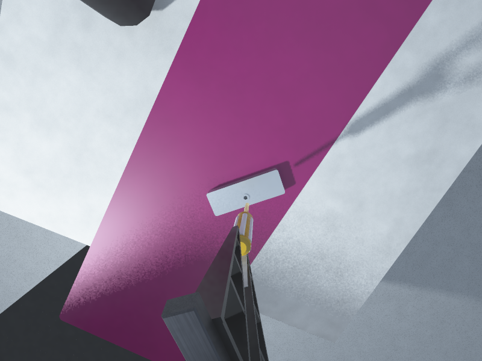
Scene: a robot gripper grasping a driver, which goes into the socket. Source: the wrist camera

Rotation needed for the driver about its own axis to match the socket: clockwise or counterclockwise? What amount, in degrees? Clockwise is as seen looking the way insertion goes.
Unclear from this view: probably between 39° clockwise and 27° counterclockwise. I'd look again from closer, or from another side.
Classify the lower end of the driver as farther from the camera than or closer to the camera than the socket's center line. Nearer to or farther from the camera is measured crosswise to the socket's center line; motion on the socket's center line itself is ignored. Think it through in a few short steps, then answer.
Tip at (247, 204), socket at (245, 197)
Gap along the axis ≈ 35.6 mm
Pushed straight in, it lands at (247, 194)
Its miss has a component of 3.4 px closer to the camera
Scale that way ≈ 0.72 px/mm
Offset = 3.4 / 0.72 = 4.7 mm
So: closer
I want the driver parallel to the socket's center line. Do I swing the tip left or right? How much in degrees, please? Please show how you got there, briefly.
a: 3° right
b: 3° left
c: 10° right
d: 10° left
Tip at (247, 204)
50 mm back along its center line: (244, 220)
If it were straight, that would be at (247, 223)
The difference has a component of 2.7 px left
At about 1.06 px/mm, that's 2.7 / 1.06 = 2.5 mm
Its tail end leans asin(2.5 / 50) = 3° that way, so its tip points right
So: b
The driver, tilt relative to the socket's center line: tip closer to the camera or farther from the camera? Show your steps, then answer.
Tip at (247, 204)
50 mm back along its center line: (244, 220)
If it were straight, that would be at (247, 223)
The difference has a component of 3.5 px closer to the camera
At about 0.97 px/mm, that's 3.5 / 0.97 = 3.6 mm
Its tail end leans asin(3.6 / 50) = 4° that way, so its tip points farther from the camera
So: farther
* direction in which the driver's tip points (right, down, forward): [0.08, -0.19, 0.98]
